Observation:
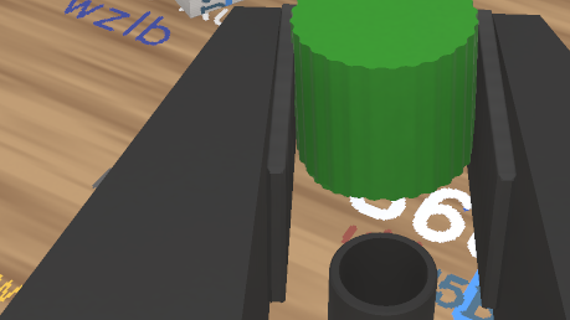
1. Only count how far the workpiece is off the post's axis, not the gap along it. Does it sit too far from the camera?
Yes.
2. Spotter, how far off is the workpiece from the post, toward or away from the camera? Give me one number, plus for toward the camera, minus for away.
-5.1 mm
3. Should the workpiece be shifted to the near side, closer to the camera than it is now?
Yes
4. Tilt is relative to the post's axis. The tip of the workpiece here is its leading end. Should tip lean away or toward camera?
away
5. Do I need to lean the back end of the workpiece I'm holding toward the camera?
Yes.
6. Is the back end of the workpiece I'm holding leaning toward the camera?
No.
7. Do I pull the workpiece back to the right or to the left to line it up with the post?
right
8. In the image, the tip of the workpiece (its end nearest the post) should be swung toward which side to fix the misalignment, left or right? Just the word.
left
